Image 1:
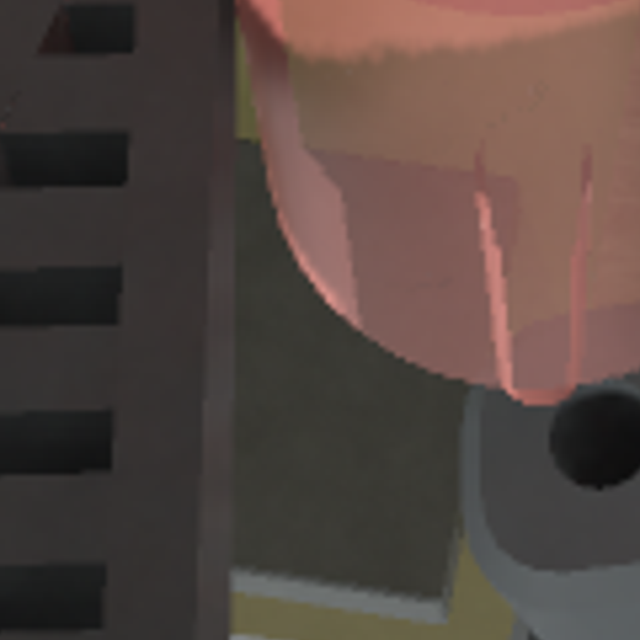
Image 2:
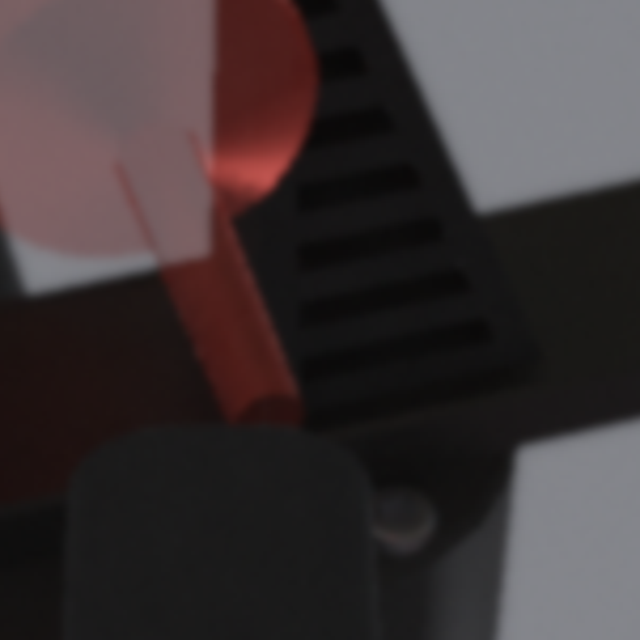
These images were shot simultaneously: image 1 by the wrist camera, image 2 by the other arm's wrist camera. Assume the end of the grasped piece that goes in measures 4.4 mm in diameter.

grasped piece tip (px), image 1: [540, 365]
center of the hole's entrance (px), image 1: [603, 434]
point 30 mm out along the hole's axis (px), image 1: [370, 118]
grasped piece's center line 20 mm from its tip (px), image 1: [533, 164]
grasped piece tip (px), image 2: [268, 420]
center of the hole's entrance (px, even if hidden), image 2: [229, 494]
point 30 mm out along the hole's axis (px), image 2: [223, 67]
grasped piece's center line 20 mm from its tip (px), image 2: [155, 152]
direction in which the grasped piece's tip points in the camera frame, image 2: [0.29, 0.75, -0.60]
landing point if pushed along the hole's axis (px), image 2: [269, 464]
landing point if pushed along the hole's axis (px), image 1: [558, 390]
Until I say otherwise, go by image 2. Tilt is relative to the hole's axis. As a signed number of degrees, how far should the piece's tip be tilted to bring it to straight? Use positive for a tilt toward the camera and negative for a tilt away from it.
-2.1°
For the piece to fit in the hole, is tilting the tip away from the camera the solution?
Yes
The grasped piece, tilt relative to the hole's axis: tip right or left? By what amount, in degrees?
16.0° right
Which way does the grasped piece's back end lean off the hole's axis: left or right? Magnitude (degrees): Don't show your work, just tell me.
16.0° left
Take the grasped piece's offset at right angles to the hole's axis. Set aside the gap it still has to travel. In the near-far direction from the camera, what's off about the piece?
It's too near the camera.
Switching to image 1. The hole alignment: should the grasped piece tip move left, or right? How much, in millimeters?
1.9 mm right
